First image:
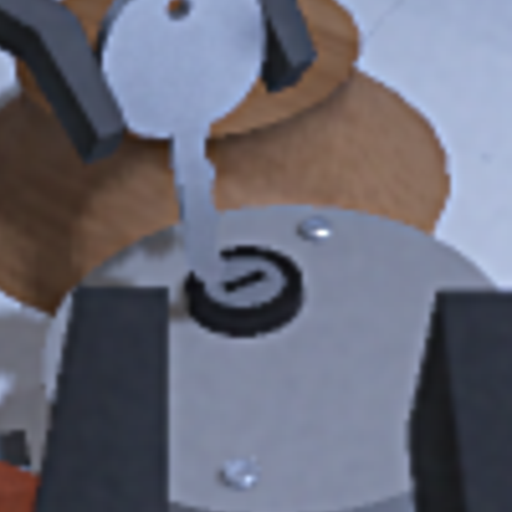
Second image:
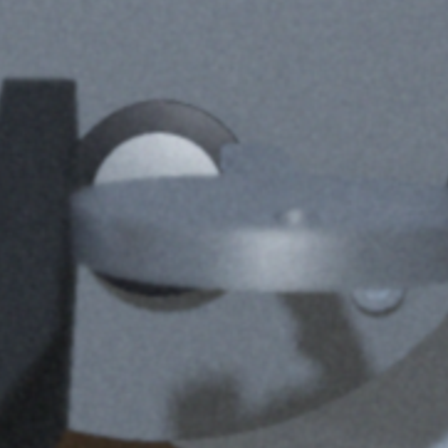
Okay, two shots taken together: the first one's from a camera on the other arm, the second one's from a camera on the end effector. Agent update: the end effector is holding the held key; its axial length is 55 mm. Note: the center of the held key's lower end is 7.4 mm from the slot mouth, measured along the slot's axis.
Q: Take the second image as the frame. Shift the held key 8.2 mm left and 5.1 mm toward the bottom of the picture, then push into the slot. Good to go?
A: Not yet. Swing the held key's back end 3° left, pivoting on its leading end. Then make that move, and guide it straight in.
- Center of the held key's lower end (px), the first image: (212, 278)
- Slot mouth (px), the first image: (243, 281)
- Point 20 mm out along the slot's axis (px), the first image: (238, 182)
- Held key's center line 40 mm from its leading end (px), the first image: (182, 63)
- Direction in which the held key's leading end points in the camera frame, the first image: [0.09, 0.79, 0.61]
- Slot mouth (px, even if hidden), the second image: (158, 199)
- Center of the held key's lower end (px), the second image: (240, 154)
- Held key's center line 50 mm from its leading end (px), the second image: (294, 244)
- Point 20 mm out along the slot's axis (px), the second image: (145, 226)
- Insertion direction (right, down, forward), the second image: [-0.01, 0.00, 1.00]
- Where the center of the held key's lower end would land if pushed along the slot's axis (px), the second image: (240, 148)
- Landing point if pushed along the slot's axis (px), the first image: (215, 315)

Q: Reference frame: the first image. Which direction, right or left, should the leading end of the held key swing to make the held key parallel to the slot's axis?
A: Left
